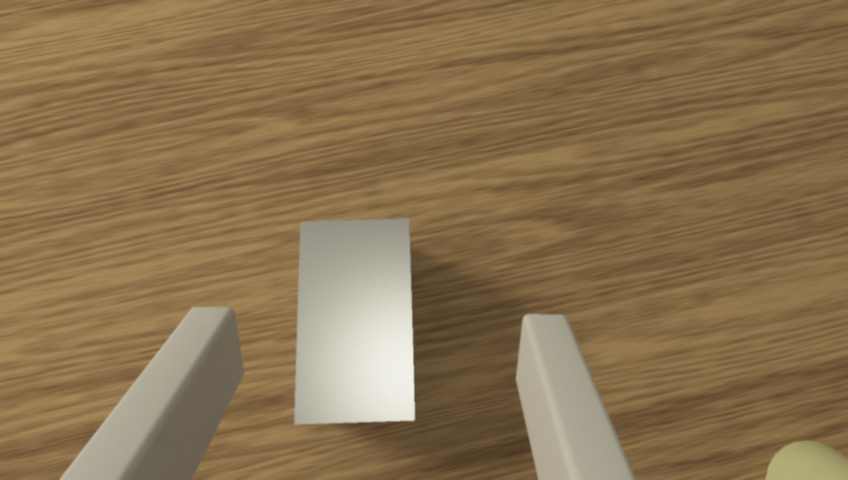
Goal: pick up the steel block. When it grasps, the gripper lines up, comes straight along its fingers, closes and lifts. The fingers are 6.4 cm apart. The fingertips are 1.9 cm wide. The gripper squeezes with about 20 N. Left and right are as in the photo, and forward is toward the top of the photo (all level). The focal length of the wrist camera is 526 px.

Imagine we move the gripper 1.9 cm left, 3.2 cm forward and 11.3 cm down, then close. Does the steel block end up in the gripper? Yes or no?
Yes
